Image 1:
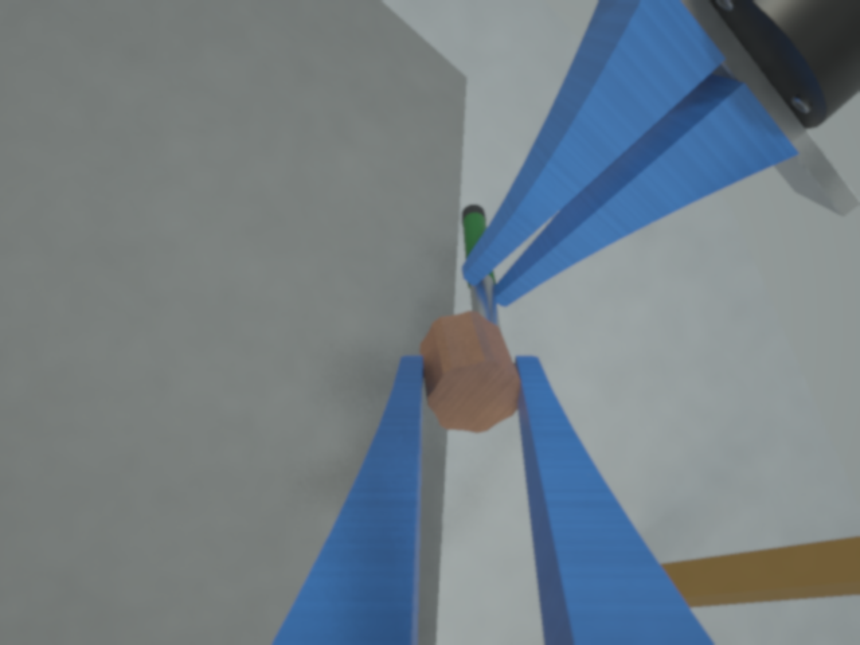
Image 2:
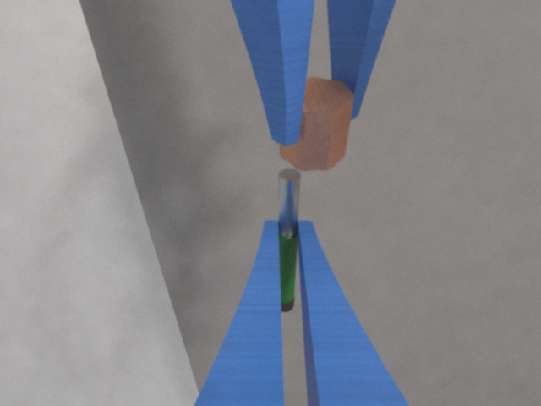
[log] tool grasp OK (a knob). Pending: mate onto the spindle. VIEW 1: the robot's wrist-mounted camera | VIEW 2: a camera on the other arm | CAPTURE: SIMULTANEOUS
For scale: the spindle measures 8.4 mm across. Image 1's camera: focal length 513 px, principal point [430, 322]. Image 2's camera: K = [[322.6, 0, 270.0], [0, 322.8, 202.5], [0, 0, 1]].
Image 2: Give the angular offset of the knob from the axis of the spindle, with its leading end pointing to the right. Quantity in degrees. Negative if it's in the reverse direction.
1

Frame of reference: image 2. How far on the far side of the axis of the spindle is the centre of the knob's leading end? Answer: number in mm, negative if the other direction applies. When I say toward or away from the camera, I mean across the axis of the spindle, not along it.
4.1

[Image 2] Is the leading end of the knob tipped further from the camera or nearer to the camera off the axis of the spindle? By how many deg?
further, 8°

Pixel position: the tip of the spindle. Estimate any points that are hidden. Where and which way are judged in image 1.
[487, 335]

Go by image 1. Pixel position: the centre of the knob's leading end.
[461, 345]

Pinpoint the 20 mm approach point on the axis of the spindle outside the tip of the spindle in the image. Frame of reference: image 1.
[493, 382]

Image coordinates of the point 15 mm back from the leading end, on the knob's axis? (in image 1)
[470, 379]

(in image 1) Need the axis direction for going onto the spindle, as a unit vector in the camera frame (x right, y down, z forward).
[0.01, -0.62, 0.79]

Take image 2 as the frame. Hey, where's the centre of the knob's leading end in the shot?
[312, 151]

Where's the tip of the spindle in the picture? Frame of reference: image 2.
[289, 174]

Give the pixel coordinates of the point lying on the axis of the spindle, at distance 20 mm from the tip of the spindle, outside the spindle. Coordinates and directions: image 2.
[291, 124]

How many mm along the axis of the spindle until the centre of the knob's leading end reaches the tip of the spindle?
7.9 mm

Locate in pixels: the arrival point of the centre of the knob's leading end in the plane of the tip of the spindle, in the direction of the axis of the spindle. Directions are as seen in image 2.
[310, 169]

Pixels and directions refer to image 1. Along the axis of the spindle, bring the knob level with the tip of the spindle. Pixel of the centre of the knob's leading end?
[460, 328]

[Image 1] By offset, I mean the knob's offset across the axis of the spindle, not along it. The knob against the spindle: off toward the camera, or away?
toward the camera

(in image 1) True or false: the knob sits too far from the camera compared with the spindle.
False
